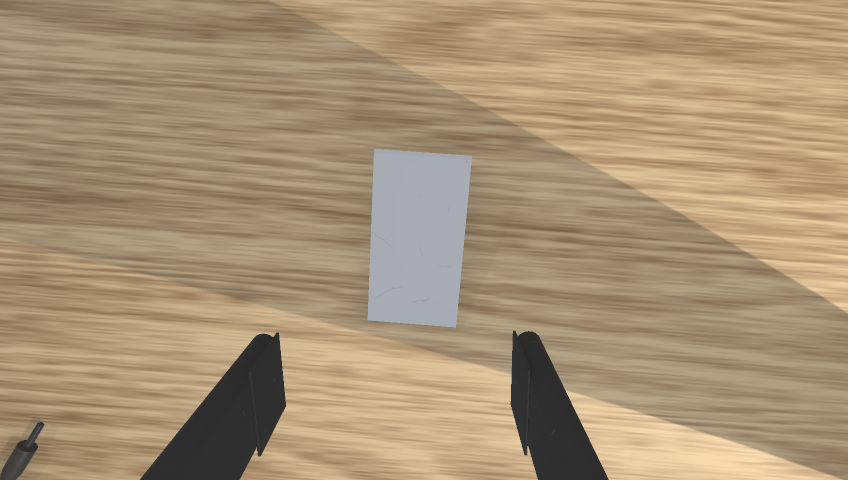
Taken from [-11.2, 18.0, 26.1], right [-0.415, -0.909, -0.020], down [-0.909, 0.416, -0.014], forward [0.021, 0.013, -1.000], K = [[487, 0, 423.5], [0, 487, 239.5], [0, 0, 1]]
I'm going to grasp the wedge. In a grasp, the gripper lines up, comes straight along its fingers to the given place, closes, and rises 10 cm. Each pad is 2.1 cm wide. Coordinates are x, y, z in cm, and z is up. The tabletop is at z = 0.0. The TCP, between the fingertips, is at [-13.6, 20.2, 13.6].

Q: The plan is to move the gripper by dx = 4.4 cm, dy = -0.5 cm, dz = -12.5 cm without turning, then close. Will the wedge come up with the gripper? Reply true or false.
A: false

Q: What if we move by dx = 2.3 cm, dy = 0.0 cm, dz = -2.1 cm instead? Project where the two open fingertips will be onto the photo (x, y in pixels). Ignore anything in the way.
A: [272, 281] and [468, 279]

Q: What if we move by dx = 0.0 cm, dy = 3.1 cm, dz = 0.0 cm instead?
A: [173, 419] and [400, 418]

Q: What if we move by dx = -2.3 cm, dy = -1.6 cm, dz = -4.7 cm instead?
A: [391, 375] and [558, 374]
